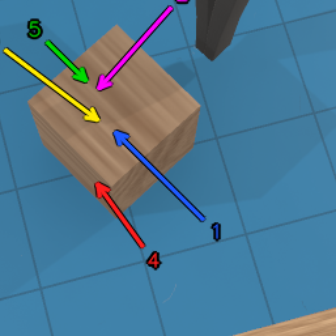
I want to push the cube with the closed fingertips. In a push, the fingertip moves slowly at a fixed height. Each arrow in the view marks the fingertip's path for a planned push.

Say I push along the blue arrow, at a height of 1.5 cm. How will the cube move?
It slides along with almost no turn.
